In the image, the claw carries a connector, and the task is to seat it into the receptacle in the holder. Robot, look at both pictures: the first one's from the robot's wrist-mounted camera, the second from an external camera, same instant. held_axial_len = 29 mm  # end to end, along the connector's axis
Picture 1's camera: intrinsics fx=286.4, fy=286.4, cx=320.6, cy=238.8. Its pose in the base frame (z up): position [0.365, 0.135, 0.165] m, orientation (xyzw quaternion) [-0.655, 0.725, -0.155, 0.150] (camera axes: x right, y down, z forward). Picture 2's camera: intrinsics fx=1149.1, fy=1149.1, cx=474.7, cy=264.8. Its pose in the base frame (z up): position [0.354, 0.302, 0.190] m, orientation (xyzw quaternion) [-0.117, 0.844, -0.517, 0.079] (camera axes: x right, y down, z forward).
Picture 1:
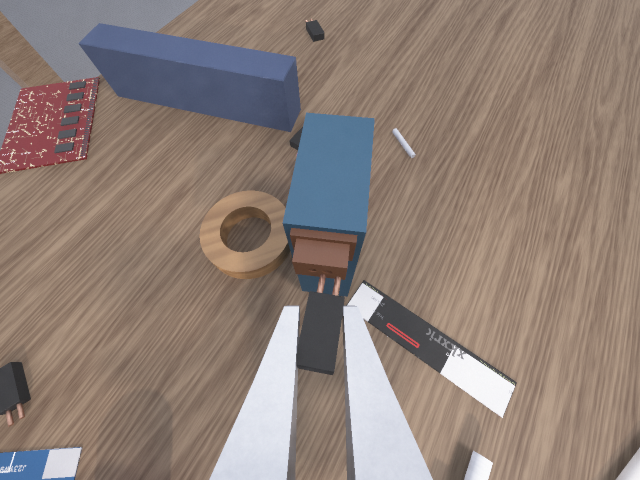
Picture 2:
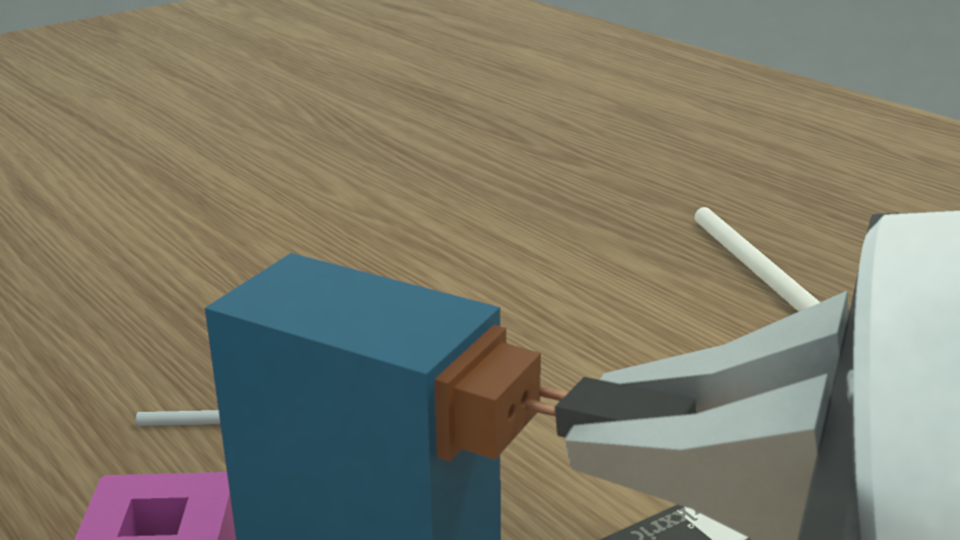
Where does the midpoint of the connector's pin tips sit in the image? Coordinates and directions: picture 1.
(330, 276)
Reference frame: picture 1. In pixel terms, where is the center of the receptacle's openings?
(319, 271)
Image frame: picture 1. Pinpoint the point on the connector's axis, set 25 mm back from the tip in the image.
(316, 355)
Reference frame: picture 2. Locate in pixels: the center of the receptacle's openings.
(518, 405)
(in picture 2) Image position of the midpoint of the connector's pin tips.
(534, 398)
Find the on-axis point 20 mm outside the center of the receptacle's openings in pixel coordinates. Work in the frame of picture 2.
(622, 436)
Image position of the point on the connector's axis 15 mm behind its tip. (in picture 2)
(609, 414)
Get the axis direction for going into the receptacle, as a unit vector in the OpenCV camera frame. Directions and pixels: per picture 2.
[-0.87, -0.21, 0.44]
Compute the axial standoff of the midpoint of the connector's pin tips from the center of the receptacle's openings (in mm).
1.3 mm
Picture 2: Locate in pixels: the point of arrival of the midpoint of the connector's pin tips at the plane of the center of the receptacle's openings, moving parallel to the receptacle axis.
(528, 396)
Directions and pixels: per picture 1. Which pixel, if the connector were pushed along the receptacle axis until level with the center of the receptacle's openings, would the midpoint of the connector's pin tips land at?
(331, 272)
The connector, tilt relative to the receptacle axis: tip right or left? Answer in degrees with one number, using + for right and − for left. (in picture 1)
3
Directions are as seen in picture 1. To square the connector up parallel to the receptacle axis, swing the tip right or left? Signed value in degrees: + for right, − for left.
-3
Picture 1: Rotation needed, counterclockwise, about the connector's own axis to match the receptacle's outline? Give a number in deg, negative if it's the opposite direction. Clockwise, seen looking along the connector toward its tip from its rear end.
0
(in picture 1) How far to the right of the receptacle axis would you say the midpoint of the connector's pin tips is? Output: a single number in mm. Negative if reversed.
3.7
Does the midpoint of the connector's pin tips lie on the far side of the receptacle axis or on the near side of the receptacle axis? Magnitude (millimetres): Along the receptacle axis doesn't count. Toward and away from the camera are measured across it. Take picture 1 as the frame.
far side, 0.1 mm
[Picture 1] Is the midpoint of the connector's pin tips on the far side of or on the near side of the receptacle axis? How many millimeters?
far side, 0.1 mm
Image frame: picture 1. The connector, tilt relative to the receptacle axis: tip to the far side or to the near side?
far side
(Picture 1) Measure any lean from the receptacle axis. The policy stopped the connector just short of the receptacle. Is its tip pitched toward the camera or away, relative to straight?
Its tip is pitched away from the camera.
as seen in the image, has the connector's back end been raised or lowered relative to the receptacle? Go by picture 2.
it's been raised.
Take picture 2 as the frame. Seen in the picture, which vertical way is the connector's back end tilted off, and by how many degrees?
Up, 4°
